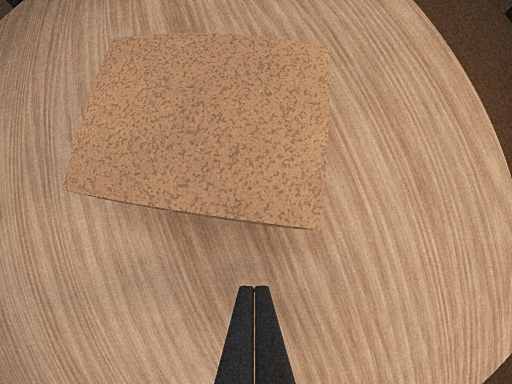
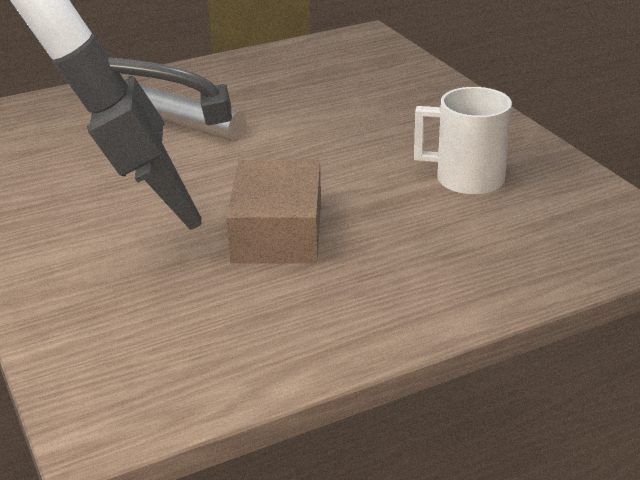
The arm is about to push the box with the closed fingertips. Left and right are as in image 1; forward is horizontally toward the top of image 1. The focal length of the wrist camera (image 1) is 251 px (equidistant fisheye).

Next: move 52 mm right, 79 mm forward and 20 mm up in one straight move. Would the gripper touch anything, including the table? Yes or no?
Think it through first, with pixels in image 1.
Path of the gripper's tip: (254, 295) to (368, 121)
Height above the table: 33 mm to 53 mm
After 33 mm, a finger hits the box at (306, 227).
Answer: Yes

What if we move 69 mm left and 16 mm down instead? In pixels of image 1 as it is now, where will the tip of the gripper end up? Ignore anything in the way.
(135, 280)
